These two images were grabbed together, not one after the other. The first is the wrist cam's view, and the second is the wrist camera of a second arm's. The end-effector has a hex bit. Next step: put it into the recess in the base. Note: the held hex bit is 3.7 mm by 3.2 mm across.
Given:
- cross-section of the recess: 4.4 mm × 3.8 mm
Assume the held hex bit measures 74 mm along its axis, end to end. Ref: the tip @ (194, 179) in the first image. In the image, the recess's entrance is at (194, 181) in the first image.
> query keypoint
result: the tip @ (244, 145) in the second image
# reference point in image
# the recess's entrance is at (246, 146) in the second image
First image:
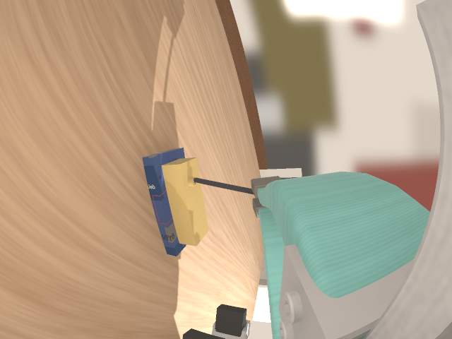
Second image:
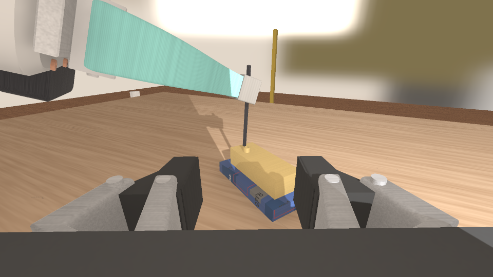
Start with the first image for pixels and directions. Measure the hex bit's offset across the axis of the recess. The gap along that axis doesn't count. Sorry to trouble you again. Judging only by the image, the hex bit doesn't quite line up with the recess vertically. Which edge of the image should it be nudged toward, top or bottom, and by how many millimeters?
Bottom, 1.6 mm

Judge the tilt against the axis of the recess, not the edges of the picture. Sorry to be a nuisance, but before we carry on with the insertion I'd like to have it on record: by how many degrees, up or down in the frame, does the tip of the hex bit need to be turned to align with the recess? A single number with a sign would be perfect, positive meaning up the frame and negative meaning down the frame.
-11°

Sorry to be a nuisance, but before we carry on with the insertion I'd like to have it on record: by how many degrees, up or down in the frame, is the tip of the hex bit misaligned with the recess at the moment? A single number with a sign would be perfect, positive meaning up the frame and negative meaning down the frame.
+11°

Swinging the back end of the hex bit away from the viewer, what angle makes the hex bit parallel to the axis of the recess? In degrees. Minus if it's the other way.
0

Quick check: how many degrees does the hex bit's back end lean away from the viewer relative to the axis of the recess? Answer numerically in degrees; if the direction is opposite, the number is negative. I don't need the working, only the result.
0

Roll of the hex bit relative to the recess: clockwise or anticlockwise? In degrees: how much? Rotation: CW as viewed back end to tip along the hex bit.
Can't tell exactly from this view: probably between 29° clockwise and 33° anticlockwise. I'd look again from closer, or from another side.

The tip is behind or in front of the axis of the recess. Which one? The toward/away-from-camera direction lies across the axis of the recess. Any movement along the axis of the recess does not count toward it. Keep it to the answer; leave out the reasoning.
in front

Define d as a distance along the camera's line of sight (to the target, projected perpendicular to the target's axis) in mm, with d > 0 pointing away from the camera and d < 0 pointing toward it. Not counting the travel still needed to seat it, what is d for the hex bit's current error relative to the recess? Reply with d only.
-2.1
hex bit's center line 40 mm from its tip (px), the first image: (245, 190)
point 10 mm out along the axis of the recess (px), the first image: (206, 181)
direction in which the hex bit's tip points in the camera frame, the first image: [-0.92, -0.16, 0.35]
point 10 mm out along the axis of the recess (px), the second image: (247, 137)
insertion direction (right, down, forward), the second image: [-0.02, 0.93, 0.37]
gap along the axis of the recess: 1.0 mm
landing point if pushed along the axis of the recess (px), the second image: (244, 146)
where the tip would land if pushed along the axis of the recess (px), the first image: (193, 179)

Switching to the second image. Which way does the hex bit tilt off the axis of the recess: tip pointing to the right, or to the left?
left

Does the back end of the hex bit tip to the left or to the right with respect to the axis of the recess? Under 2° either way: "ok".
right

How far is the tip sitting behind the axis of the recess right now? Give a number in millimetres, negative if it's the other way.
0.9

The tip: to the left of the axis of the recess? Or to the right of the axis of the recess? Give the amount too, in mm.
left, 2.5 mm

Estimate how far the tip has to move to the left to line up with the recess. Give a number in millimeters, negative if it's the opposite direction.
-2.5

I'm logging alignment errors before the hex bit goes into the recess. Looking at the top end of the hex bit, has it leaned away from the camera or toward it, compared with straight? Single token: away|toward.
toward

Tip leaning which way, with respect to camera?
Away from the camera.
